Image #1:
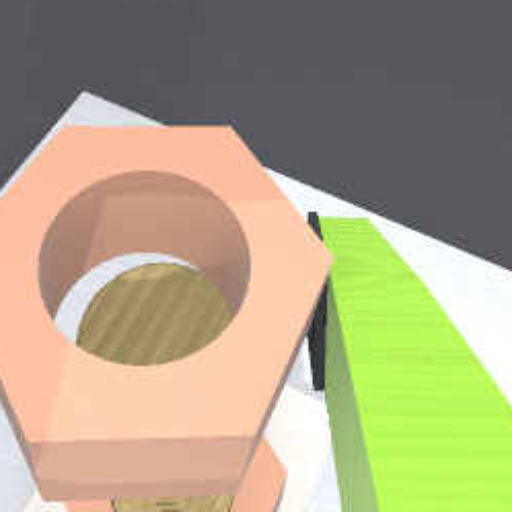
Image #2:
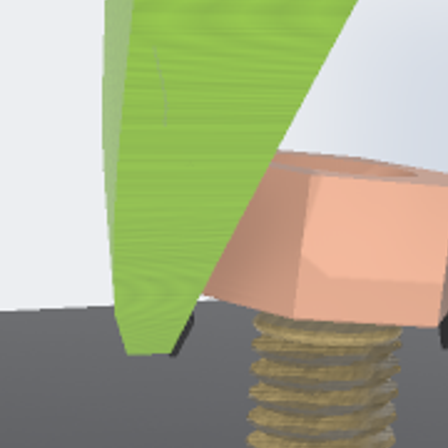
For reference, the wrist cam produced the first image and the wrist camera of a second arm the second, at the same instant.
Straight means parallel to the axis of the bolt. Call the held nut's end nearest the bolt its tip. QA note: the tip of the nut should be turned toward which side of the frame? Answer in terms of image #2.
Right

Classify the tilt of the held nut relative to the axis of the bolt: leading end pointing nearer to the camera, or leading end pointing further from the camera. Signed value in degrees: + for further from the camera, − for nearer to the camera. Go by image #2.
-1.0

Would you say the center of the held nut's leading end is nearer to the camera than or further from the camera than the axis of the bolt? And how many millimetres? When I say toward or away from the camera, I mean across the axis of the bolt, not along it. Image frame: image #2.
2.0 mm nearer

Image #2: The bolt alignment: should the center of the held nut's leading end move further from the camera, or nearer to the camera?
further

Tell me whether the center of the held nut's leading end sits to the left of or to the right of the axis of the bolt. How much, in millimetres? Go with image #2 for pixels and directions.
1.4 mm left
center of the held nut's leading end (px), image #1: (143, 335)
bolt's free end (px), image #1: (159, 336)
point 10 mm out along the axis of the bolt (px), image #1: (156, 302)
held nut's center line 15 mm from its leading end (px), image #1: (145, 281)
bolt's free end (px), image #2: (327, 319)
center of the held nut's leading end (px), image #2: (320, 298)
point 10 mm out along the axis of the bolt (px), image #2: (331, 254)
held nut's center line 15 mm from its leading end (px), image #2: (332, 201)
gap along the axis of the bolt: 3.5 mm
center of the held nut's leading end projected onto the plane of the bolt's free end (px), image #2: (318, 320)
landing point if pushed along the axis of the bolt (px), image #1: (145, 347)
